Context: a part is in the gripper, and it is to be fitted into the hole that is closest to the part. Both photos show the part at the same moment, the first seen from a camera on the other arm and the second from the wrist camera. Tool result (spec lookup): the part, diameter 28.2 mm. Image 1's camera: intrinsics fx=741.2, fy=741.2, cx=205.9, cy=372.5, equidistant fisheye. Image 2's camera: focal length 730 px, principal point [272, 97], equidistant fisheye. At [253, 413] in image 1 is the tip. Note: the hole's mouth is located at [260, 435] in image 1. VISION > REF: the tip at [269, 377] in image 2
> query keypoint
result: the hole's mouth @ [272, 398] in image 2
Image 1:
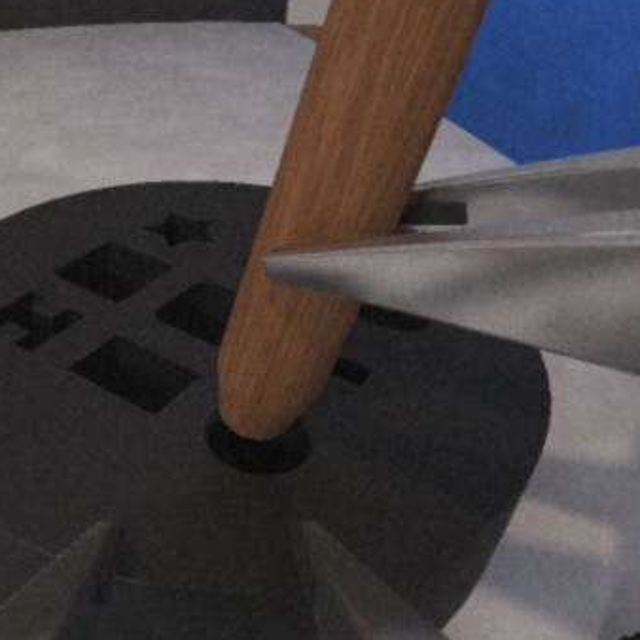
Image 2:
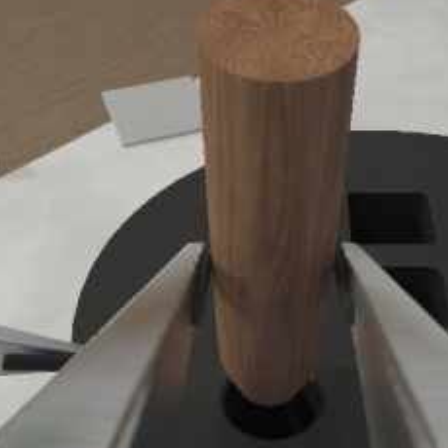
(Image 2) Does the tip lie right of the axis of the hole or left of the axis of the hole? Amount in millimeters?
Left, 0.9 mm
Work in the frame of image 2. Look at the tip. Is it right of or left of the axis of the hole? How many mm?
Left, 0.9 mm
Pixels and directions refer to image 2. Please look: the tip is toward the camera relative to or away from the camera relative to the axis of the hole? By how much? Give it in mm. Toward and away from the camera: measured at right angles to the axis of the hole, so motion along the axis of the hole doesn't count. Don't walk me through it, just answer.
Away, 2.4 mm
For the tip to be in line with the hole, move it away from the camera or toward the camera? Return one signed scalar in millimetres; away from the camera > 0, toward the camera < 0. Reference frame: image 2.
-2.4
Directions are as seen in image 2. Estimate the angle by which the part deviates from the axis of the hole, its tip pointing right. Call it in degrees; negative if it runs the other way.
-1
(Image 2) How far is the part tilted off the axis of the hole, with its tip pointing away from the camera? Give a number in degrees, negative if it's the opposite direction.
11
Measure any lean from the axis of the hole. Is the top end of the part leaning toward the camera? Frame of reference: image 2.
Yes
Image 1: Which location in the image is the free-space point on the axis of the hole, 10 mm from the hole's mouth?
[264, 407]
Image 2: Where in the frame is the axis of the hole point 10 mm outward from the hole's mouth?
[272, 378]
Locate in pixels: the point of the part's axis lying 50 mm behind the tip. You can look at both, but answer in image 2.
[272, 279]
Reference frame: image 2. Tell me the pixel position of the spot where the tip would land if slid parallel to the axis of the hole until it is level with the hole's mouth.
[269, 392]
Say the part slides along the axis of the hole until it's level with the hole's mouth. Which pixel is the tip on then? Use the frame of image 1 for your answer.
[251, 433]
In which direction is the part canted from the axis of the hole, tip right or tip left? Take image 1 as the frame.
Left
